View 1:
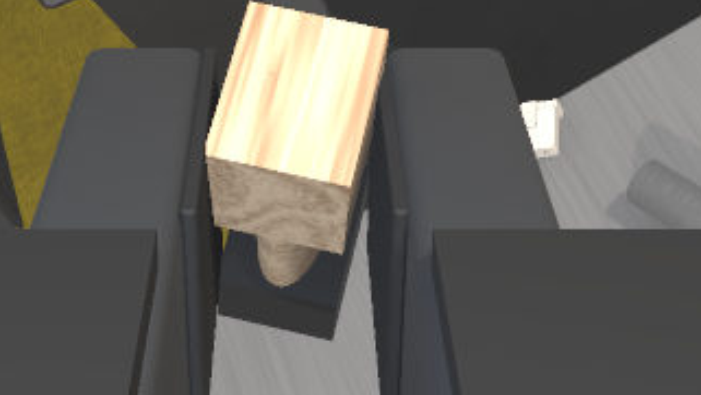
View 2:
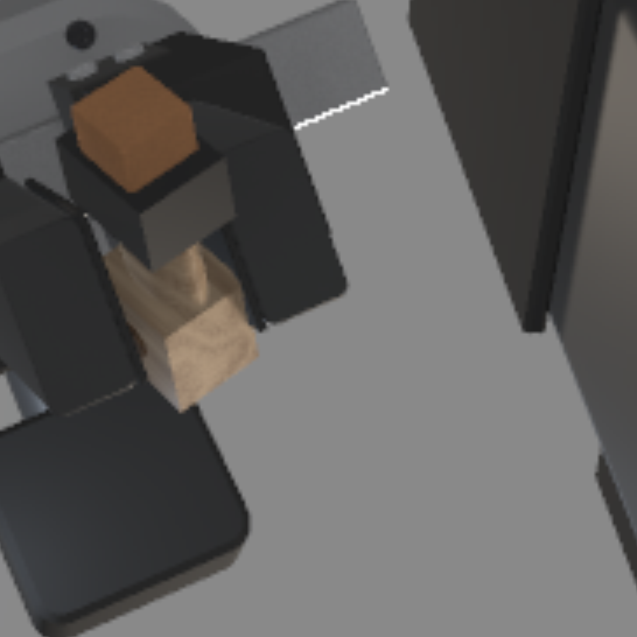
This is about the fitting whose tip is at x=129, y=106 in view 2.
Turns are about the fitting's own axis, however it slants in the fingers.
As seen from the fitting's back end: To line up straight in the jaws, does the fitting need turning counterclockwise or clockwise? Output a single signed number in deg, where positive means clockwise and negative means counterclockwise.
-13.5

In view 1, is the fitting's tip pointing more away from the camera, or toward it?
Away

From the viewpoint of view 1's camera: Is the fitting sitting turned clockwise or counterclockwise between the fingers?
Clockwise

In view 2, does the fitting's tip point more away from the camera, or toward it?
Toward
